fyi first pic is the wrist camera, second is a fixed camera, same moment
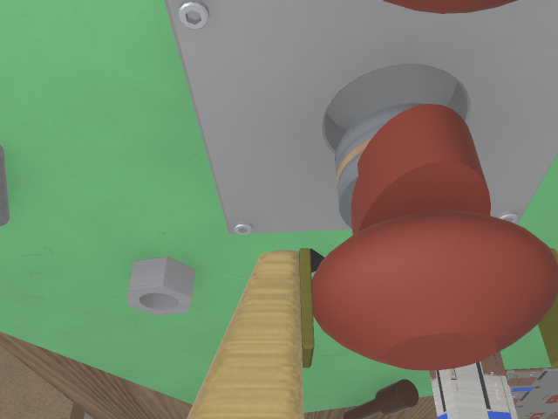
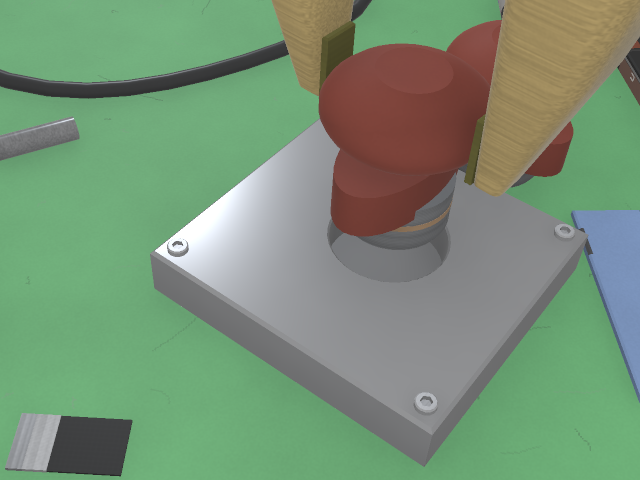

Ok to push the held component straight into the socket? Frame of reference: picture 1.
Yes. It's lined up and straight, so slide it straight in.
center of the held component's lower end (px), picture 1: [400, 150]
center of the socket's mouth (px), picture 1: [394, 123]
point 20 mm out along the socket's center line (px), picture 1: [407, 188]
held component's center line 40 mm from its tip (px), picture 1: [431, 311]
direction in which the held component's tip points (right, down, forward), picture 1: [0.00, -0.81, 0.58]
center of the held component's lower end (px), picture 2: [393, 212]
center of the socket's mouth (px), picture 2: [388, 235]
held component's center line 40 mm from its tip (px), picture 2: [410, 96]
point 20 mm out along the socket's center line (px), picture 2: [396, 184]
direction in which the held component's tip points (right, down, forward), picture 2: [-0.05, 0.69, 0.72]
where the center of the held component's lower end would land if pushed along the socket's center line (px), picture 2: [389, 234]
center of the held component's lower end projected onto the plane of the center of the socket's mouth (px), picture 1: [395, 122]
